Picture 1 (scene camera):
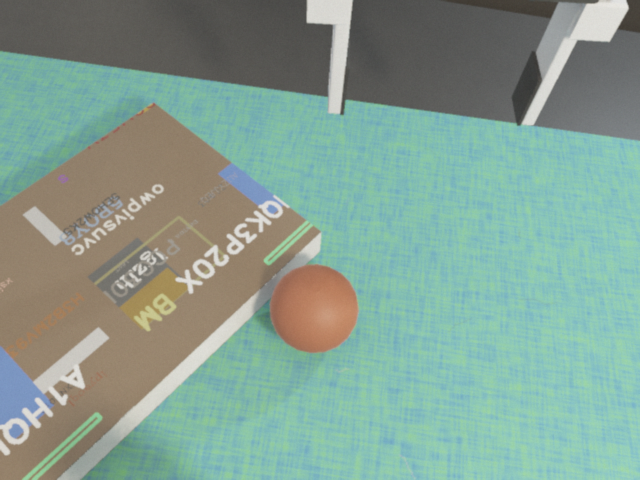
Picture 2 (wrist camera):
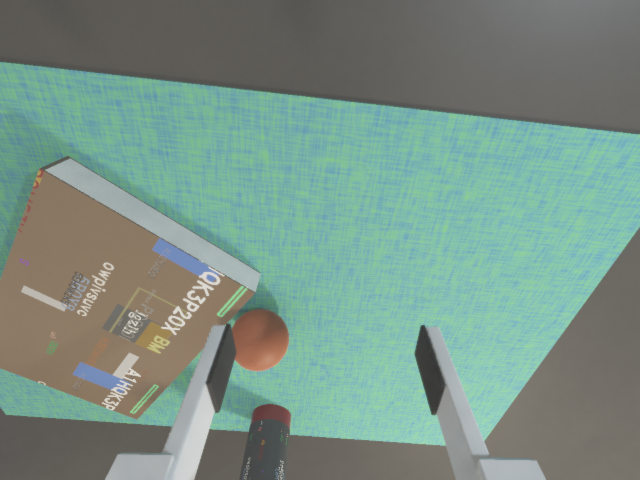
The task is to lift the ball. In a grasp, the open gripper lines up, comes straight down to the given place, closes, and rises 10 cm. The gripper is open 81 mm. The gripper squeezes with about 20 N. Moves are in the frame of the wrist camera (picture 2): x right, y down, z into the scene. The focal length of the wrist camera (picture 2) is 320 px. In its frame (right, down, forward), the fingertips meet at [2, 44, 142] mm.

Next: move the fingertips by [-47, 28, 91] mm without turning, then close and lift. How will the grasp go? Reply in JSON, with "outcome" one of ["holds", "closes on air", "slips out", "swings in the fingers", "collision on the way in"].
{"outcome": "holds"}
